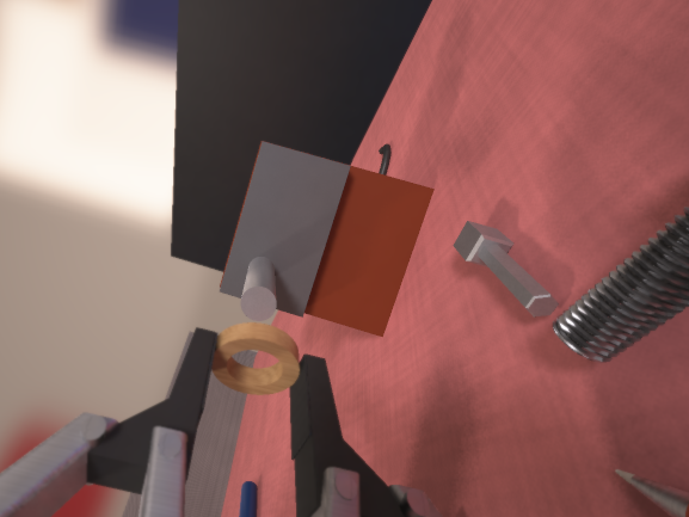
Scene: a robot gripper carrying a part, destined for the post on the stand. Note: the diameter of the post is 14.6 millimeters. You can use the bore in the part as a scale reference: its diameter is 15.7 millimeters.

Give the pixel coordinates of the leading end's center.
[255, 351]
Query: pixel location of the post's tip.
[258, 303]
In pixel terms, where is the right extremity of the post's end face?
[276, 305]
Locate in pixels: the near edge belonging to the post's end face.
[259, 286]
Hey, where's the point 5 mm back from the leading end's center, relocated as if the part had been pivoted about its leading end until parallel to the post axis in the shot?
[255, 360]
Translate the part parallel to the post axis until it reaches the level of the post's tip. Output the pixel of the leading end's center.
[259, 302]
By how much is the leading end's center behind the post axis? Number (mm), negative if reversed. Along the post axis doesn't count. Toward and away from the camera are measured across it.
-0.7
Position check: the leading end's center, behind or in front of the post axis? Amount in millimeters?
in front, 0.7 mm
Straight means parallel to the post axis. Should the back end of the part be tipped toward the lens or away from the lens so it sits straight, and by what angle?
Toward the lens, 26°
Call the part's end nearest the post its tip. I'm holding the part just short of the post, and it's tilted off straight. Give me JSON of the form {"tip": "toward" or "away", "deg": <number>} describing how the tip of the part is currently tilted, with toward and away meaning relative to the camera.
{"tip": "toward", "deg": 26}
